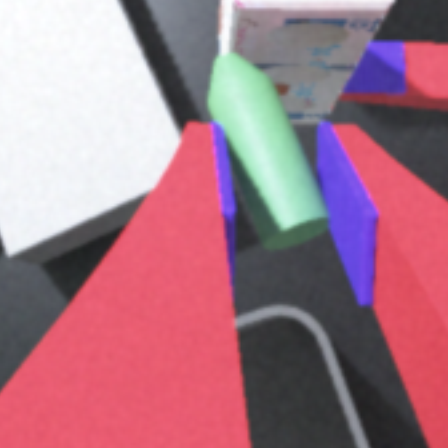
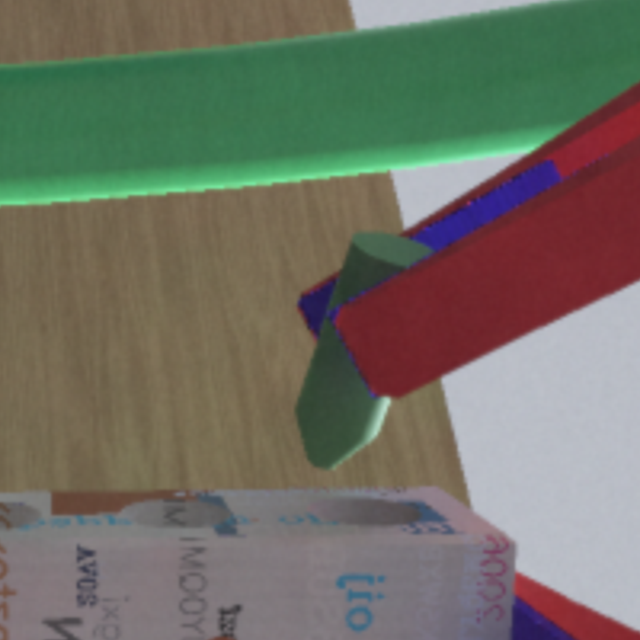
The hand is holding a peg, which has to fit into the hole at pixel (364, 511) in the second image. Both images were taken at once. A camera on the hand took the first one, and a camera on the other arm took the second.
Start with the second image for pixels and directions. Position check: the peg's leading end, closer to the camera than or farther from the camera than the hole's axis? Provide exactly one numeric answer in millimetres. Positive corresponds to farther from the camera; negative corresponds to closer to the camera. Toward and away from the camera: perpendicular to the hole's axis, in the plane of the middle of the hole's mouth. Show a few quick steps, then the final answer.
The second image: tip at [320, 461], hole at [364, 511]
The first image: tip at [225, 58], hole at [307, 36]
Let g be the gap along the axis, d the offset away from the second image's camera, and s the offset to the right in the second image
s ≈ -6.4 mm
In the second image it looks 7.1 mm out along the axis: 0.97 g + 0.26 d + 0.01 s = 7.1
In the first image it looks -15.2 mm across the axis (right is positive): -0.92 d + 0.38 s = -15.2
Solving: g = 3.7 mm, d = 13.9 mm
Answer: 13.9

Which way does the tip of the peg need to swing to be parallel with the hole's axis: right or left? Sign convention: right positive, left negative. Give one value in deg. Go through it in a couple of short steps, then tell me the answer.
Tip at [320, 461]
30 mm back along its center line: [385, 283]
If it were straight, that would be at [327, 263]
The difference has a component of 58.0 px right
At about 7.26 px/mm, that's 58.0 / 7.26 = 8.0 mm
Its back end leans asin(8.0 / 30) = 15° that way, so its tip points left
Answer: 15

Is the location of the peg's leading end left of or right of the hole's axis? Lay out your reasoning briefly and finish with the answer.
Tip at [320, 461], hole at [364, 511]
Gap along the axis ≈ 3.7 mm
Pushed straight in, it lands at [319, 485]
Its miss has a component of 45.0 px left
Scale that way ≈ 7.08 px/mm
Offset = 45.0 / 7.08 = 6.4 mm
Answer: left

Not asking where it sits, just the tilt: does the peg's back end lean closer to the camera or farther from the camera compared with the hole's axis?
closer
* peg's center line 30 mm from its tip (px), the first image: [287, 206]
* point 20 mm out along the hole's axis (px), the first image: [311, 143]
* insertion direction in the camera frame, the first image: [0.02, -0.94, 0.35]
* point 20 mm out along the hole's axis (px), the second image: [370, 369]
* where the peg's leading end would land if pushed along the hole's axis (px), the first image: [225, 39]
